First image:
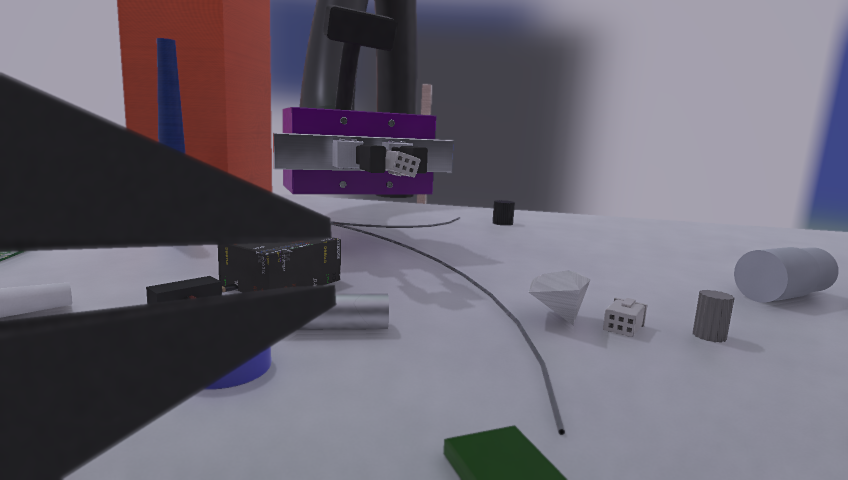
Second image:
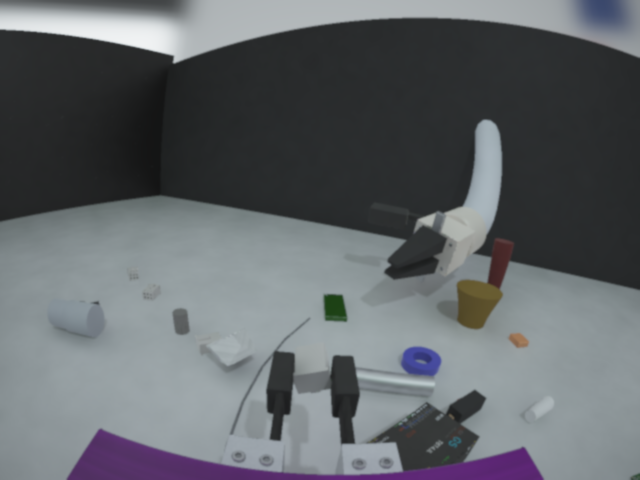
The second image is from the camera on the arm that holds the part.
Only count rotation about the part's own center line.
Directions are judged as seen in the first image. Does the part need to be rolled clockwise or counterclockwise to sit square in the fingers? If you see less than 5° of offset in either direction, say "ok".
counterclockwise
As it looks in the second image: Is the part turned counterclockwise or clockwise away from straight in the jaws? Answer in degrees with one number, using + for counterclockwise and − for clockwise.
16.9
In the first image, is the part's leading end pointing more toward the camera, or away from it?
toward
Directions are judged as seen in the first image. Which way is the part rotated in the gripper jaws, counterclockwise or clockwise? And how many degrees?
16.9° clockwise
